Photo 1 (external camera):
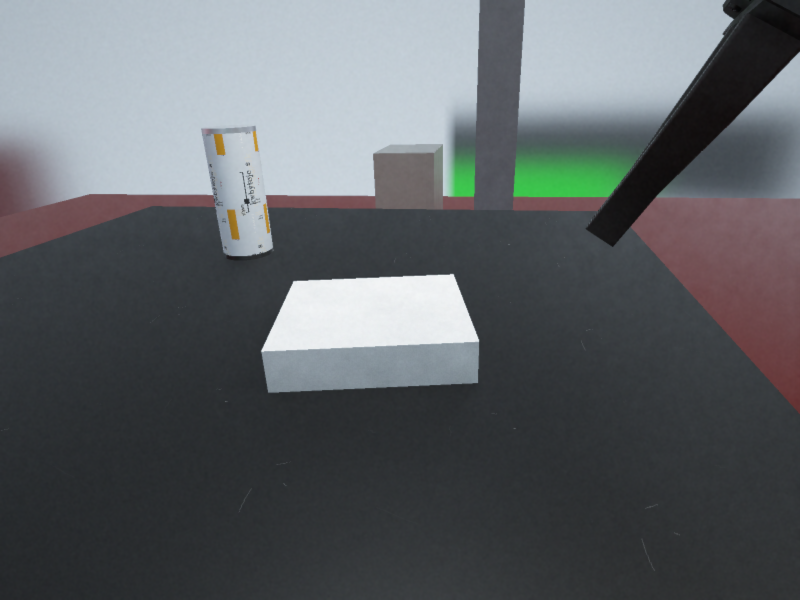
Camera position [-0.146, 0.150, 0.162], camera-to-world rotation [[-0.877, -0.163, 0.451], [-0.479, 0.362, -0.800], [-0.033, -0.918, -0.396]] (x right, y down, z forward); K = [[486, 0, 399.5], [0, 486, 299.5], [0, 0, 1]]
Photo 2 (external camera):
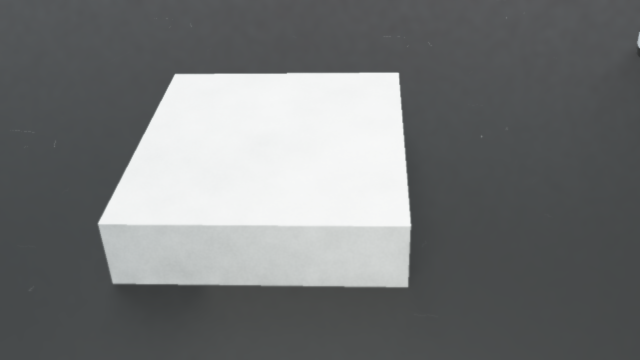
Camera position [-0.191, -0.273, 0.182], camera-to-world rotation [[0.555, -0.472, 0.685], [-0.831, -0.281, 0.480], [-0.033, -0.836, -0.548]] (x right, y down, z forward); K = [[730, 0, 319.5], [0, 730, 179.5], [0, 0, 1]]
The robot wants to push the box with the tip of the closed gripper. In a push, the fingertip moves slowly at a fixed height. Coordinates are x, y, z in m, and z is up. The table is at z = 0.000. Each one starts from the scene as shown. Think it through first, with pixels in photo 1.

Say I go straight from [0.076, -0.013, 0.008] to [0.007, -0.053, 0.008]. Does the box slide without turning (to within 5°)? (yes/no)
Center of mass: [373, 325]
Path: [214, 377] to [348, 371]
Looking along the push, its line passes 0.048 m right of the center of mass.
Pushing on the right turns it counterclockwise.
Answer: no

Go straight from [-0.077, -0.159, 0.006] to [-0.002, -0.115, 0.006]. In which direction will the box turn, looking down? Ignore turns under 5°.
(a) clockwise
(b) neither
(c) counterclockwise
Center of mass: [373, 325]
Path: [532, 329] to [408, 334]
The line of the push goes through the center of mass.
That leaves almost no lever to turn it.
Answer: b

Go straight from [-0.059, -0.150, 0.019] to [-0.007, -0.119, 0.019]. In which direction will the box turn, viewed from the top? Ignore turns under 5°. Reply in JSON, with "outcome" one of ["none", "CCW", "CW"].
Center of mass: [373, 325]
Path: [504, 313] to [417, 316]
Looking along the push, its line passes 0.001 m right of the center of mass.
That leaves almost no lever to turn it.
Answer: {"outcome": "none"}

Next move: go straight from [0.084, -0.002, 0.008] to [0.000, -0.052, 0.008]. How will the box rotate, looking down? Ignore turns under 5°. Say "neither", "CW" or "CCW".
Center of mass: [373, 325]
Path: [189, 381] to [356, 374]
Looking along the push, its line passes 0.053 m right of the center of mass.
Pushing on the right turns it counterclockwise.
Answer: CCW

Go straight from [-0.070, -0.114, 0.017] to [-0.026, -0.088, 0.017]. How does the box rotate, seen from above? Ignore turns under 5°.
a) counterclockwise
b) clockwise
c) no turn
Center of mass: [373, 325]
Path: [504, 339] to [422, 343]
Looking along the push, its line passes 0.035 m left of the center of mass.
Pushing on the left turns it clockwise.
Answer: b

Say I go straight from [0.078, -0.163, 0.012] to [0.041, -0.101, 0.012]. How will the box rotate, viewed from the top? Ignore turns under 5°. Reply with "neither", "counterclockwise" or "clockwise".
Center of mass: [373, 325]
Path: [351, 285] to [345, 323]
Looking along the push, its line passes 0.020 m right of the center of mass.
Pushing on the right turns it counterclockwise.
Answer: counterclockwise

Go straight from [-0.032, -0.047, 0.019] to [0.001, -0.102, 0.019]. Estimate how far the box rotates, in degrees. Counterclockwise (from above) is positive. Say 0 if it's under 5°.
Center of mass: [373, 325]
Path: [398, 375] to [395, 324]
Looking along the push, its line passes 0.015 m right of the center of mass.
Pushing on the right turns it counterclockwise.
Answer: 14
